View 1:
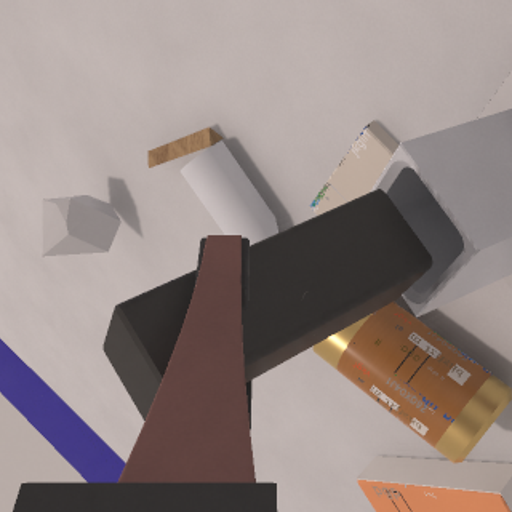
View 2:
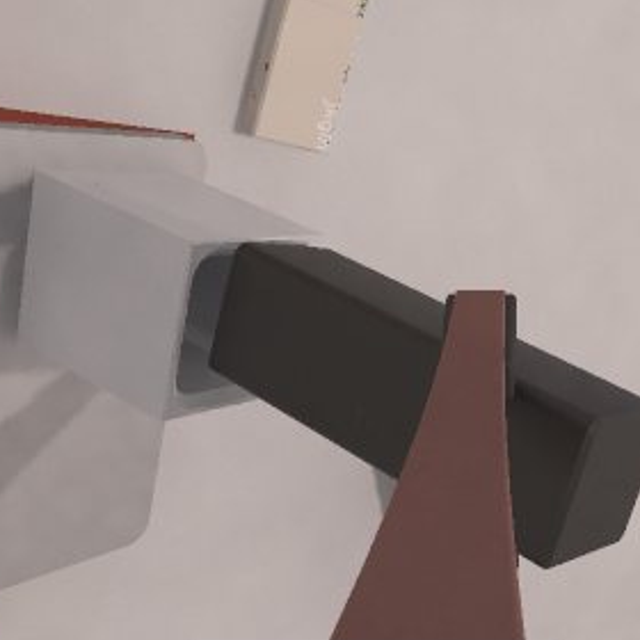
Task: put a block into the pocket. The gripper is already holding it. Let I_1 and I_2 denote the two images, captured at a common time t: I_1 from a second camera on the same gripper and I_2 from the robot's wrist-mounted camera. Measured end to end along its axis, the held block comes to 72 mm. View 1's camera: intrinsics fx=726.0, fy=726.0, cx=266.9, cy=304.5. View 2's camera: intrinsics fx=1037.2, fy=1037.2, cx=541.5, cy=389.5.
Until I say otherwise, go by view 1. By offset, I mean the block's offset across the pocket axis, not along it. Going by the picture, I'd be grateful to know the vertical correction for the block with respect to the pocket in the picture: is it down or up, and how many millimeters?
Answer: Up, 0.8 mm
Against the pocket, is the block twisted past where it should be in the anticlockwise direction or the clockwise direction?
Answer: clockwise
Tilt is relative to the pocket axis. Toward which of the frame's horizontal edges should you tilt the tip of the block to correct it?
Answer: Toward the bottom edge
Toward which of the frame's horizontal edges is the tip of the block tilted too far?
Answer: Toward the top edge
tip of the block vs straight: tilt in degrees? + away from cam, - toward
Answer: +2°
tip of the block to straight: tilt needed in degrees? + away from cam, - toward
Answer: -2°
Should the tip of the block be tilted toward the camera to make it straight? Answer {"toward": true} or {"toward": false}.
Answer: {"toward": true}
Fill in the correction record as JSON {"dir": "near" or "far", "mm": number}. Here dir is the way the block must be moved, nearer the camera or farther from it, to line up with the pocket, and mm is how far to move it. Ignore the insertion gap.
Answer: {"dir": "near", "mm": 4.7}
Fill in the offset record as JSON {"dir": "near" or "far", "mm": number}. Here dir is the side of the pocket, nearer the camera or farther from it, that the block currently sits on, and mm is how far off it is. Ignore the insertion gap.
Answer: {"dir": "far", "mm": 4.7}
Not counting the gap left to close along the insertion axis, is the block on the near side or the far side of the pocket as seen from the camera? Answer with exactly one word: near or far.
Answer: far
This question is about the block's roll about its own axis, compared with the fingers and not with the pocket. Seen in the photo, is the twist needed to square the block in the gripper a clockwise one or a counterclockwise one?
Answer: It's a counterclockwise twist.
